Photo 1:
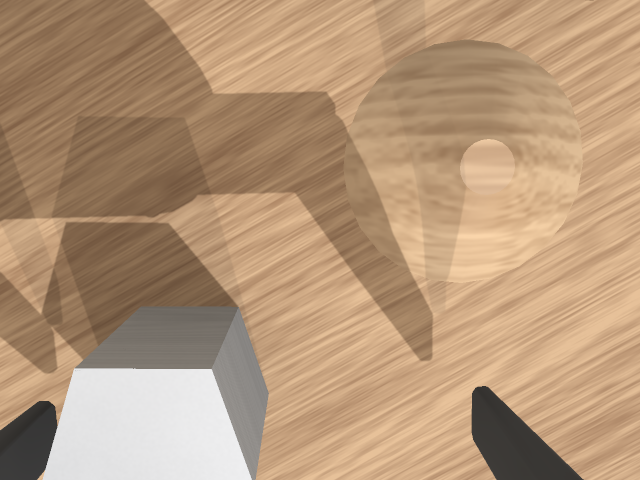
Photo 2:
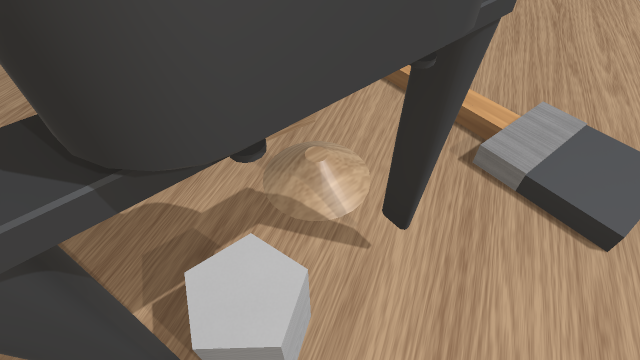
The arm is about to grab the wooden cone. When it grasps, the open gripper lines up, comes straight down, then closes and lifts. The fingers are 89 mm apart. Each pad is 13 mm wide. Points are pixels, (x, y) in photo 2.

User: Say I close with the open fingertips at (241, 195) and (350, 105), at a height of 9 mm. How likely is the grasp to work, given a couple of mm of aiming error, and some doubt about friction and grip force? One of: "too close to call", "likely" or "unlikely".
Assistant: unlikely
